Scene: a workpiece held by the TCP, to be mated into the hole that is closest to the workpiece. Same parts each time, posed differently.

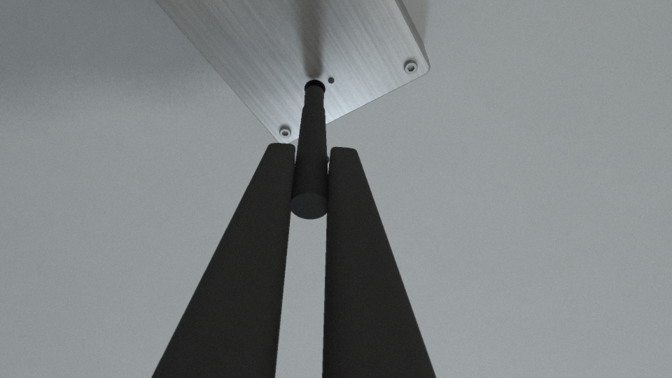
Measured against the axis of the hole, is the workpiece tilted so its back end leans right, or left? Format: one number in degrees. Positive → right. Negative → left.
0.9
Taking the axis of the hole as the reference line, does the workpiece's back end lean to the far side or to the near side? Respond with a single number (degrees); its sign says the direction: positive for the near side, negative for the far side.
-2.7
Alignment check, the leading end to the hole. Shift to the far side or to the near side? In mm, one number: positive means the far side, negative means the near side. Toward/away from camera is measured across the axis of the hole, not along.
1
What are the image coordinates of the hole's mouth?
(314, 89)
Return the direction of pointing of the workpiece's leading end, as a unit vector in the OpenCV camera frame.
[-0.01, -0.72, 0.70]

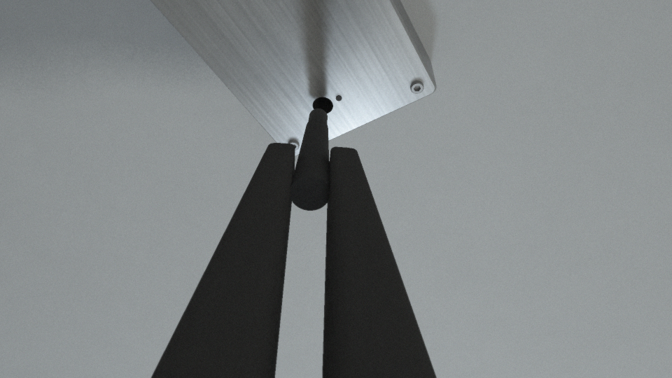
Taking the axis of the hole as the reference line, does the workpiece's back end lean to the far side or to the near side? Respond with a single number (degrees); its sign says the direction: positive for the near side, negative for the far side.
14.2
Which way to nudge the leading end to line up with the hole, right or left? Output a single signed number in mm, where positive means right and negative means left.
1
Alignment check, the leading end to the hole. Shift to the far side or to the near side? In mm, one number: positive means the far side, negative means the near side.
-1
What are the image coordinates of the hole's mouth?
(322, 105)
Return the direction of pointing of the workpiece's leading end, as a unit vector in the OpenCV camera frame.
[0.01, -0.52, 0.86]

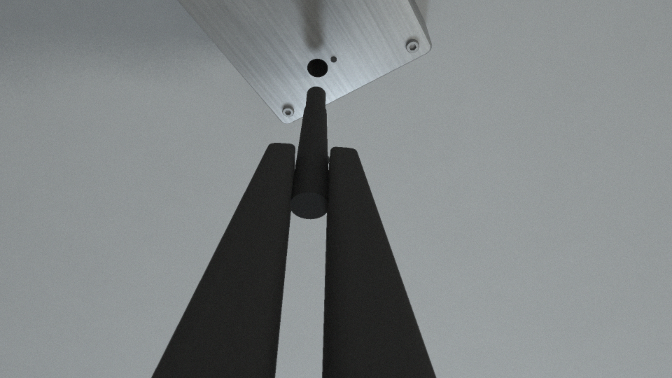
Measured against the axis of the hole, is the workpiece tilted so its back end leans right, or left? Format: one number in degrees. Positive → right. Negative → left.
-0.1
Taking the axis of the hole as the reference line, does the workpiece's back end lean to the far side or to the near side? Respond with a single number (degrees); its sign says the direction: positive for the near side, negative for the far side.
-0.2
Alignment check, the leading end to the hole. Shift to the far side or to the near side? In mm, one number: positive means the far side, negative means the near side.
-3
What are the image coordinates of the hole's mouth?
(317, 68)
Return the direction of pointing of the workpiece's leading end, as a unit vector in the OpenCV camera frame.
[0.00, -0.71, 0.70]

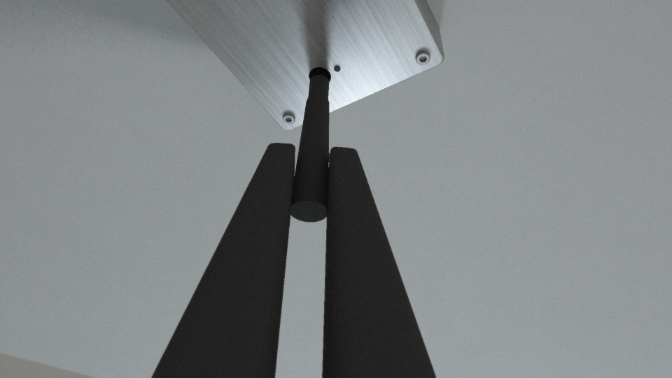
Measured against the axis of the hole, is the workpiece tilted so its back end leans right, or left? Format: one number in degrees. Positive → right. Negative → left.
1.7
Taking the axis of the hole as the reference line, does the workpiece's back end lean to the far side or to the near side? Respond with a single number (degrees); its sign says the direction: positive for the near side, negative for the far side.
-3.4
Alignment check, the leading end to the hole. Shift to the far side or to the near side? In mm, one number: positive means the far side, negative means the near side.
-1
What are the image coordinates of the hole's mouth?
(319, 76)
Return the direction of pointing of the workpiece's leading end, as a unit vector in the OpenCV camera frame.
[0.03, -0.81, 0.59]

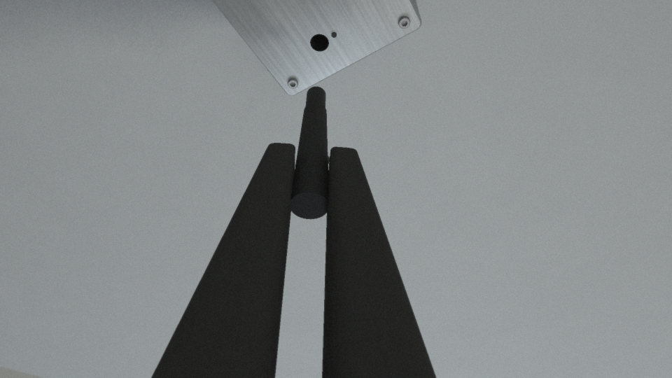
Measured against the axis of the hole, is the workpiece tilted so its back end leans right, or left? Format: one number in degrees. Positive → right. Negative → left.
0.0
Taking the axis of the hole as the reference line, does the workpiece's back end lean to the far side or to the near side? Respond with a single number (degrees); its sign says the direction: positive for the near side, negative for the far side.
0.0
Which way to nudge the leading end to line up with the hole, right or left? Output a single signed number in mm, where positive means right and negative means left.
0
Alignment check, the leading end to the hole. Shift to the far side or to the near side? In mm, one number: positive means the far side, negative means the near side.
0
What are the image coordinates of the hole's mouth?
(319, 42)
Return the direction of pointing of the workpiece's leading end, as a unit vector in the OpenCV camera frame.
[0.00, -0.71, 0.70]

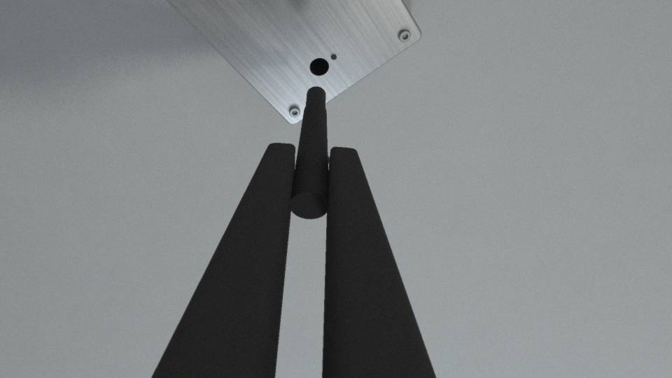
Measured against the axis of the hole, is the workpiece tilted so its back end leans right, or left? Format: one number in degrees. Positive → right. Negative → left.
-8.4
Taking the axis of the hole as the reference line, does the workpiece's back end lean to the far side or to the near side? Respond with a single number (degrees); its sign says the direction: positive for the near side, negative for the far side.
-0.6
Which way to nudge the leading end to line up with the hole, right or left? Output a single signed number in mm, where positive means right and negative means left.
3
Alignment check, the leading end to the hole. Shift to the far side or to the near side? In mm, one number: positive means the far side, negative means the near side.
3
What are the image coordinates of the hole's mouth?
(319, 67)
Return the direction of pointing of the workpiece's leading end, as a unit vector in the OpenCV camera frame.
[0.00, -0.71, 0.70]
